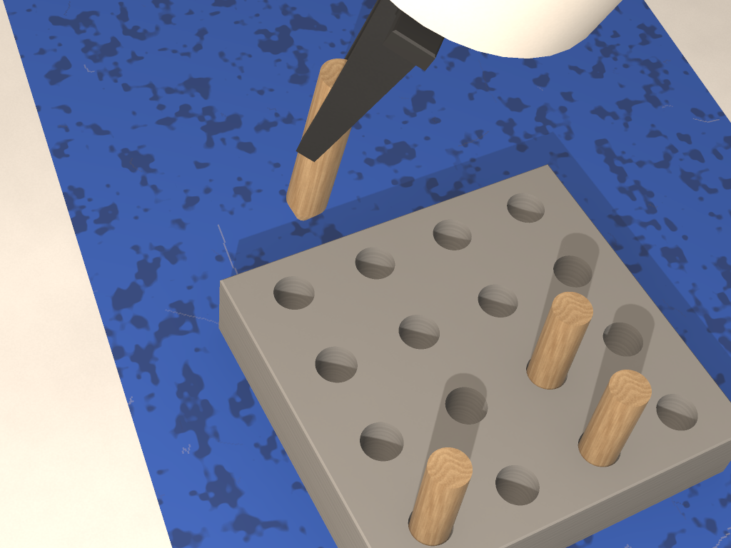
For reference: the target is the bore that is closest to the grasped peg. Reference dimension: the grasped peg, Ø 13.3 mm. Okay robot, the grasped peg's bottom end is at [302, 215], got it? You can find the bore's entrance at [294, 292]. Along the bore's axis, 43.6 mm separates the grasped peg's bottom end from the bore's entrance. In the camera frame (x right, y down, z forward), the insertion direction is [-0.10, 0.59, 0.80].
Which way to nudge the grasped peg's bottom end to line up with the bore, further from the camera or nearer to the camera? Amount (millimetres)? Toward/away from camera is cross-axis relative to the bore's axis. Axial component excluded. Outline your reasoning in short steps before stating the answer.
Leading end at [302, 215], bore at [294, 292]
Gap along the axis ≈ 43.6 mm
Pushed straight in, it lands at [294, 293]
Its miss has a component of 0.9 px nearer to the camera
Scale that way ≈ 2.33 px/mm
Offset = 0.9 / 2.33 = 0.4 mm
Answer: Further, 0.4 mm
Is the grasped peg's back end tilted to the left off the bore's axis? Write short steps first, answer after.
Leading end at [302, 215]
20 mm back along its center line: [313, 175]
If it were straight, that would be at [306, 174]
The difference has a component of 7.6 px to the right
At about 3.24 px/mm, that's 7.6 / 3.24 = 2.3 mm
Its back end leans asin(2.3 / 20) = 7° that way, so its leading end points to the left
Answer: No
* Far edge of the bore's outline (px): [295, 276]
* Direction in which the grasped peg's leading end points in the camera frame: [-0.22, 0.58, 0.78]
